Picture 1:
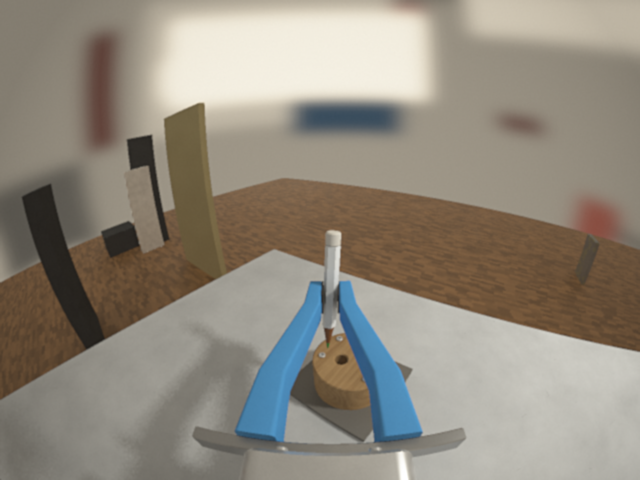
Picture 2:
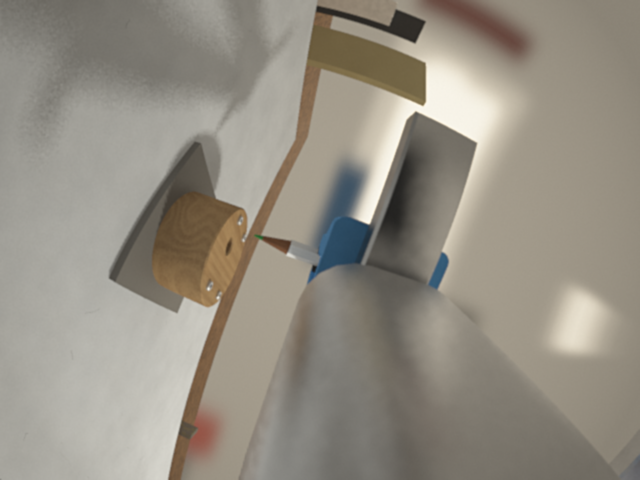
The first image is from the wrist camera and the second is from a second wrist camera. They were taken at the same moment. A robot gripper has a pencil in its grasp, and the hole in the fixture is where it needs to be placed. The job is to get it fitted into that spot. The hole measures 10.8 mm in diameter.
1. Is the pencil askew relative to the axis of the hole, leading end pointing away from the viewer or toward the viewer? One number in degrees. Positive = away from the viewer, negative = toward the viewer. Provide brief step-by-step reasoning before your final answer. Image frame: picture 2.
If it were straight, the pencil would be seen about 77° from end-on
It's seen about 89° from end-on
Its back end leans 89 - 77 = 12° away from the viewer, so its leading end points toward the viewer
Answer: -12
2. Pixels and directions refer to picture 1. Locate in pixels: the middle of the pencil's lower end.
(327,347)
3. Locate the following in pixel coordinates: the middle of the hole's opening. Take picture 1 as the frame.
(341,359)
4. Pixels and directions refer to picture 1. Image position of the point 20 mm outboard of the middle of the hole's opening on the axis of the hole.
(341,343)
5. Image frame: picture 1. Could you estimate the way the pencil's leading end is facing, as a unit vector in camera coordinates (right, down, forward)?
[-0.04, 0.98, 0.21]
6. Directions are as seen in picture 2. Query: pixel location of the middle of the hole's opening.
(230,245)
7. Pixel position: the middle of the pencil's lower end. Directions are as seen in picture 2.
(254,235)
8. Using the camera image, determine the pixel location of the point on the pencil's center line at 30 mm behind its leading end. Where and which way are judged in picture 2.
(301,252)
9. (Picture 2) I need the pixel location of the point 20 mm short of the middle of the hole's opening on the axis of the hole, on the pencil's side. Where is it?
(260,257)
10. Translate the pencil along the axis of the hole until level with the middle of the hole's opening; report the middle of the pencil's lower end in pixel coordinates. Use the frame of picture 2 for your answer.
(235,228)
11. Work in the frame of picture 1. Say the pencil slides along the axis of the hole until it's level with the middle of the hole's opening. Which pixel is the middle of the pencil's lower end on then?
(327,357)
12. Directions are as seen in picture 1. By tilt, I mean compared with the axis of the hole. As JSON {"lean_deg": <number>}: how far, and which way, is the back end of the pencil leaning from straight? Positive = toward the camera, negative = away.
{"lean_deg": -11}
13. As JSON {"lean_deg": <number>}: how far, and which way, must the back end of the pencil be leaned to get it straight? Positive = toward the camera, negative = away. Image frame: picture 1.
{"lean_deg": 11}
